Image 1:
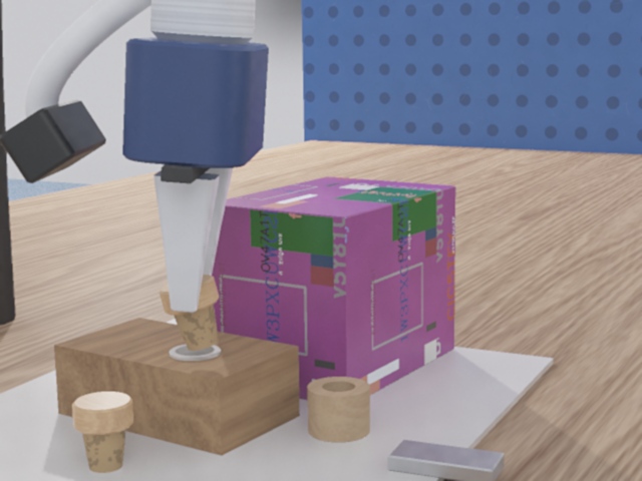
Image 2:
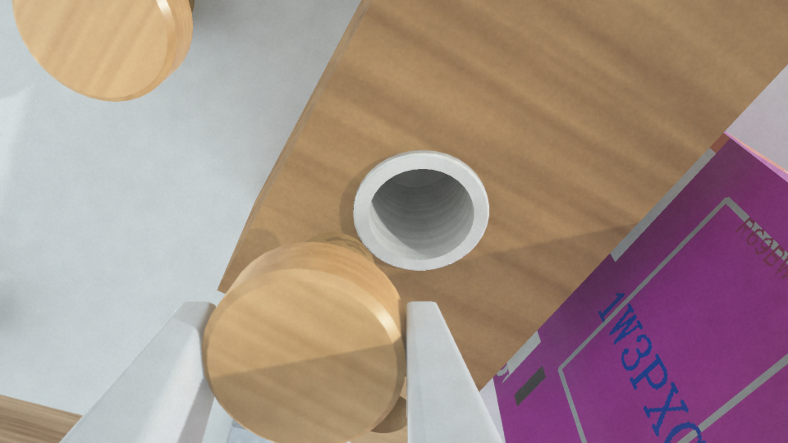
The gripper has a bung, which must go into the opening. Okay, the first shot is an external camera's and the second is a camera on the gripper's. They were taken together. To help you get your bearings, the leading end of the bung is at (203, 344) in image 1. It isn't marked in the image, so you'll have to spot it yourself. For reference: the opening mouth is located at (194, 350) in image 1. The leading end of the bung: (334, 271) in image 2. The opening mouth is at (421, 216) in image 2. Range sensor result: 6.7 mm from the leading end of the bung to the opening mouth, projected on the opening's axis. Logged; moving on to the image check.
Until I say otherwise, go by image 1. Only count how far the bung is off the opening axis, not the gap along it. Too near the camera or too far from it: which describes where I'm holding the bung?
Too near the camera.

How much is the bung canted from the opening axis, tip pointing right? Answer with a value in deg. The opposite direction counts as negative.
13

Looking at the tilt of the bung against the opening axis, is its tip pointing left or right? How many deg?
right, 13°

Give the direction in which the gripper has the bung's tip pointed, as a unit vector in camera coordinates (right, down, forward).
[0.24, 0.95, 0.20]

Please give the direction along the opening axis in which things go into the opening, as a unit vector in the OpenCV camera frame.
[0.01, 0.98, 0.19]

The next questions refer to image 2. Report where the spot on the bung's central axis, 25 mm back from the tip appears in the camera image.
(306, 354)

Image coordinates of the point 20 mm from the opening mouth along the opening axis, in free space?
(427, 292)

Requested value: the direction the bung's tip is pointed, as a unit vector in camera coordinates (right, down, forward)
[0.03, -0.31, 0.95]

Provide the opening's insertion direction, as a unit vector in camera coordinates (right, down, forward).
[0.00, -0.51, 0.86]

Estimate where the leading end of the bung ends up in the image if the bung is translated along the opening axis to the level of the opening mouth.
(337, 248)

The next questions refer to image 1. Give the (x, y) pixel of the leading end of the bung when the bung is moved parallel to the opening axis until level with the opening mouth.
(203, 359)

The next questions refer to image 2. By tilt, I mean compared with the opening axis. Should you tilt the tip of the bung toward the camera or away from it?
toward

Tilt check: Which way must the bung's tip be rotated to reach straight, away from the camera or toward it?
The tip must be rotated 13° toward the camera.
